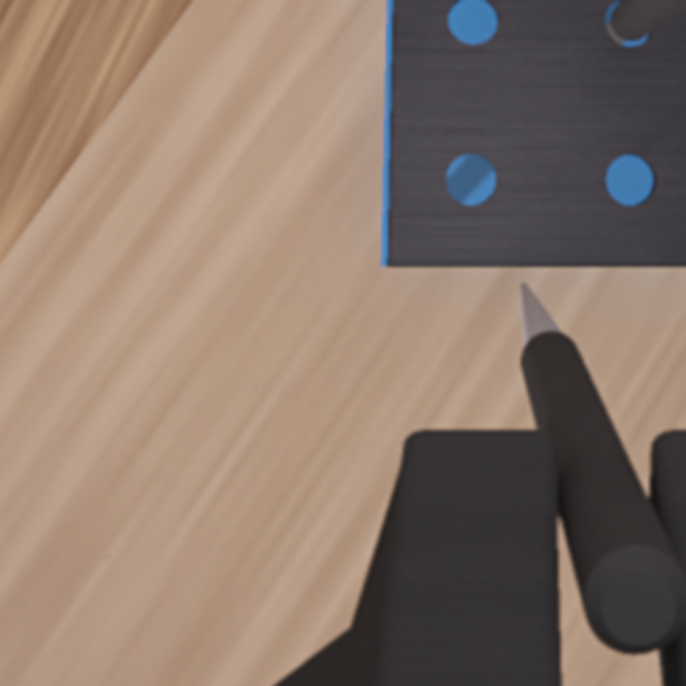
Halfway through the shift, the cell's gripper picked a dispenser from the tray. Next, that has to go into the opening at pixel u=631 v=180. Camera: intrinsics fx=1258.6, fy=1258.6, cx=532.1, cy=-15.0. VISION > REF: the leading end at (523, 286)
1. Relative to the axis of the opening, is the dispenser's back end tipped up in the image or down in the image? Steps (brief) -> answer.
Leading end at (523, 286)
50 mm back along its center line: (558, 383)
If it were straight, that would be at (562, 325)
The difference has a component of 57.6 px down in the image
At about 10.6 px/mm, that's 57.6 / 10.6 = 5.4 mm
Its back end leans asin(5.4 / 50) = 6° that way, so its leading end points up in the image
Final answer: down
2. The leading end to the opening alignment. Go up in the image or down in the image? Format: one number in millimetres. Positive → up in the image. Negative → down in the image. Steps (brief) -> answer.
Leading end at (523, 286), opening at (631, 180)
Gap along the axis ≈ 11.6 mm
Pushed straight in, it lands at (517, 280)
Its miss has a component of 99.8 px down in the image
Scale that way ≈ 6.91 px/mm
Offset = 99.8 / 6.91 = 14.4 mm
Final answer: 14.4
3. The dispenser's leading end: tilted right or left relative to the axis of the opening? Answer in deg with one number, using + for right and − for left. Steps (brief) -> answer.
Leading end at (523, 286)
50 mm back along its center line: (558, 383)
If it were straight, that would be at (562, 325)
The difference has a component of 4.0 px left
At about 10.2 px/mm, that's 4.0 / 10.2 = 0.4 mm
Its back end leans asin(0.4 / 50) = 0° that way
Final answer: 0
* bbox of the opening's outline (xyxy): [606, 154, 656, 205]
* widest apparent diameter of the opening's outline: 51 px
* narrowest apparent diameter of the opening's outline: 49 px
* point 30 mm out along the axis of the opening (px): (669, 178)
